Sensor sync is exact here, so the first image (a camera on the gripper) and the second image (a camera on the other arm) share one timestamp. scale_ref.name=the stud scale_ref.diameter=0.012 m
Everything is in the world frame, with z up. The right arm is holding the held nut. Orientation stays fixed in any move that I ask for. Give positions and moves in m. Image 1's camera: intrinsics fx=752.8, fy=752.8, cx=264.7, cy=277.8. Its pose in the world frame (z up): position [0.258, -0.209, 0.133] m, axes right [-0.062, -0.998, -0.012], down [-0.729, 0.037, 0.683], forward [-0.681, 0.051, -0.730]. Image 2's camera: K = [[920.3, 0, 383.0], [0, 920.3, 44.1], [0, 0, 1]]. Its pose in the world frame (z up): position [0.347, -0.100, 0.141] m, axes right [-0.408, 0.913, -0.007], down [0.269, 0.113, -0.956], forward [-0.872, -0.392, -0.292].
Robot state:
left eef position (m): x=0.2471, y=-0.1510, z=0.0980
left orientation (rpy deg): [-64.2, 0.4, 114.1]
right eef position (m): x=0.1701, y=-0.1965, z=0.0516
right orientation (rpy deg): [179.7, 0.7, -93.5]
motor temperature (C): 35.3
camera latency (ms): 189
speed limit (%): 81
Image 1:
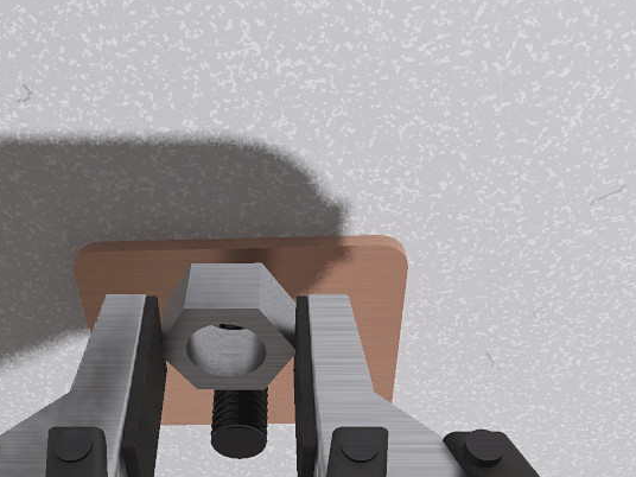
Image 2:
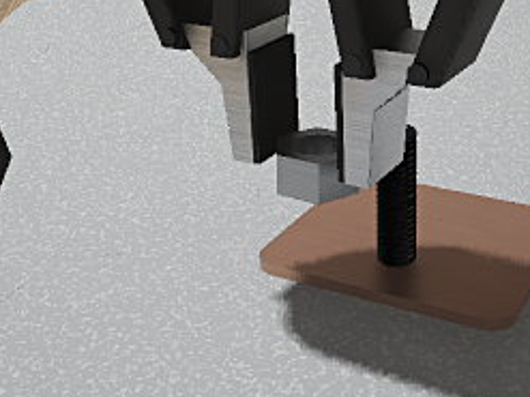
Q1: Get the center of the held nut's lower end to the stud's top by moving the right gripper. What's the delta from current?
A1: x=-0.0420, y=0.0024, z=-0.0015
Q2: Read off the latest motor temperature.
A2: 35.3 C
